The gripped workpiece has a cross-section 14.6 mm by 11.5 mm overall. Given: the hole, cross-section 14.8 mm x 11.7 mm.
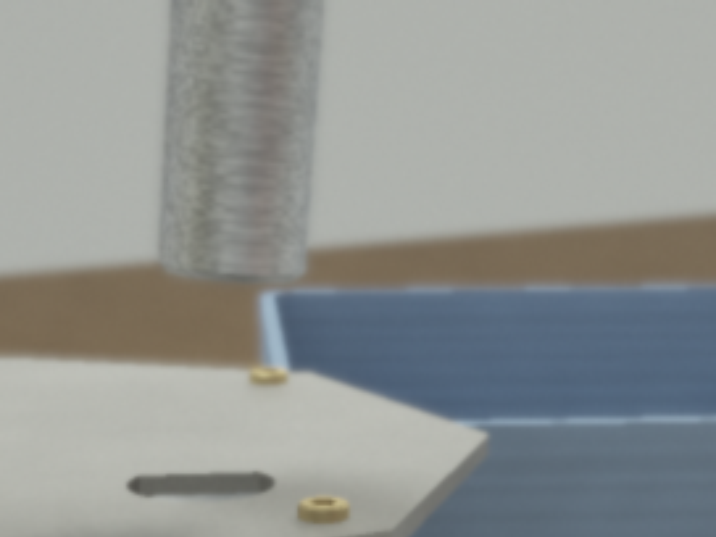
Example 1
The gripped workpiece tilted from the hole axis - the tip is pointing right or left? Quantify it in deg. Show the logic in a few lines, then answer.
Tip at (230,275)
20 mm back along its center line: (244,63)
If it were straight, that would be at (225,63)
The difference has a component of 18.4 px right
At about 10.57 px/mm, that's 18.4 / 10.57 = 1.7 mm
Its back end leans asin(1.7 / 20) = 5° that way, so its tip points left
Answer: 5 degrees left
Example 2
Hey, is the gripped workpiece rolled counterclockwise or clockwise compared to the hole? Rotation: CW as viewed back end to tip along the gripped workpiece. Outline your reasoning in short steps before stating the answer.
Across its tip, its midline runs from (166,271) to (293,279)
Matched to the hole, that would run from (165,270) to (295,280)
So it's rolled about 8° counterclockwise
Answer: Counterclockwise
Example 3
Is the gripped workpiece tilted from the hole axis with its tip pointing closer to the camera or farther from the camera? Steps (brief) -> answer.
If it were straight, the gripped workpiece would be seen about 82° from end-on
It's seen about 84° from end-on
Its back end leans 84 - 82 = 2° farther from the camera, so its tip points closer to the camera
Answer: Closer
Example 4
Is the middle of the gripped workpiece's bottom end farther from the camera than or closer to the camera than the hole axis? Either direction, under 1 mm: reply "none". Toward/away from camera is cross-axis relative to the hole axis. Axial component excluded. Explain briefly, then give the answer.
Tip at (230,275), hole at (201,483)
Gap along the axis ≈ 20.1 mm
Pushed straight in, it lands at (235,476)
Its miss has a component of 6.4 px farther from the camera
Scale that way ≈ 2.36 px/mm
Offset = 6.4 / 2.36 = 2.7 mm
Answer: Farther
